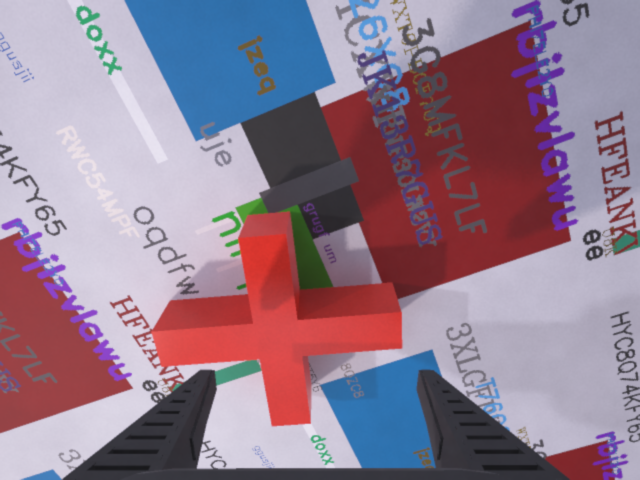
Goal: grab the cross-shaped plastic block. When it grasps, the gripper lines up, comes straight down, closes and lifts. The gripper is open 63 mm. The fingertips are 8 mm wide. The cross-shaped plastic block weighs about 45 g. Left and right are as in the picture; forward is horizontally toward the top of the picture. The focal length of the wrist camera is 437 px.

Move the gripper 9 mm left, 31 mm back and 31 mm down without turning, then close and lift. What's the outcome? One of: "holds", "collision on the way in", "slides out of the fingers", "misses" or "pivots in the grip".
holds

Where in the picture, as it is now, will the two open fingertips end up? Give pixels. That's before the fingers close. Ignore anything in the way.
(216, 387) and (371, 387)

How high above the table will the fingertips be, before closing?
10 mm
